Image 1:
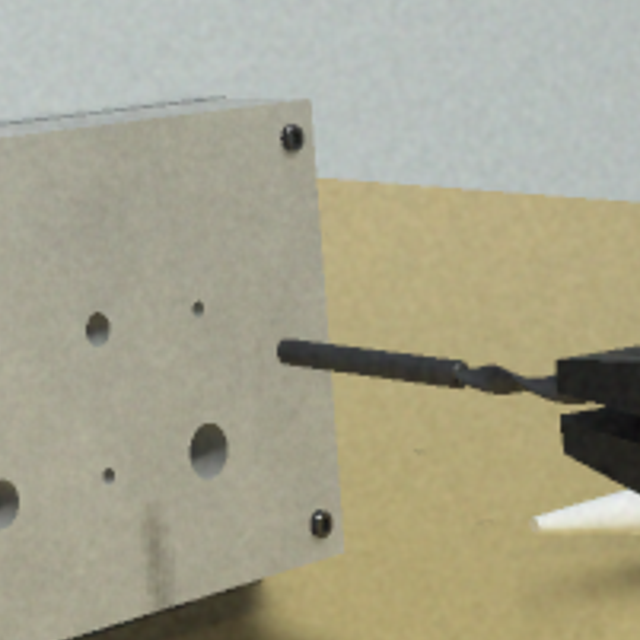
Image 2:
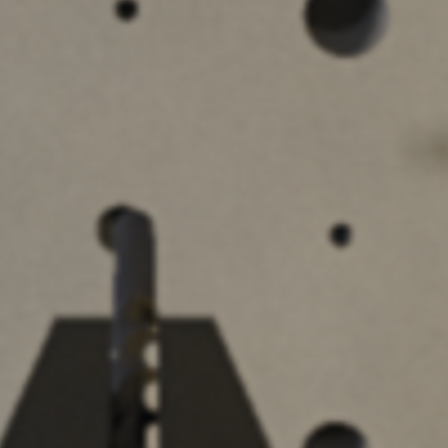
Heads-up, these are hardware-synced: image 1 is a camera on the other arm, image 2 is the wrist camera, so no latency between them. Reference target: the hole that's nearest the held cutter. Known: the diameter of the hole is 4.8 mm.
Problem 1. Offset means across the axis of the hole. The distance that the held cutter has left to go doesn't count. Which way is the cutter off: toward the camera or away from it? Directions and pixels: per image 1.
Away from the camera, 6.7 mm.
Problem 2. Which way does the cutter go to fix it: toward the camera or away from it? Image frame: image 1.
Toward the camera, 6.7 mm.
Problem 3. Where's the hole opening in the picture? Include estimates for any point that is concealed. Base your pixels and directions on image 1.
(98, 329)
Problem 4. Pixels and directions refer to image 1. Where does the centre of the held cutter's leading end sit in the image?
(283, 351)
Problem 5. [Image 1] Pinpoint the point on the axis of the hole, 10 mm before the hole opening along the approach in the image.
(154, 337)
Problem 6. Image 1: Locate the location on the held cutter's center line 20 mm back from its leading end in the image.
(423, 369)
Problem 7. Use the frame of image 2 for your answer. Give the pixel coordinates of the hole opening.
(121, 229)
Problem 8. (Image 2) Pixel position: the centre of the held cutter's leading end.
(135, 228)
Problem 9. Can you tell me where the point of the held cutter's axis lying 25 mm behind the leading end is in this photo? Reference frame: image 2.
(134, 317)
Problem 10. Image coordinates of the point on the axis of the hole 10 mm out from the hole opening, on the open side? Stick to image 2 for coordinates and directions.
(120, 259)
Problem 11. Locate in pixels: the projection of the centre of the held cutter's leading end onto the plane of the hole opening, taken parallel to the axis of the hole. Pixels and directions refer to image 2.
(134, 158)
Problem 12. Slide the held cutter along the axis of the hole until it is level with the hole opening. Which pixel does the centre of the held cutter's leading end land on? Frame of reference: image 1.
(132, 330)
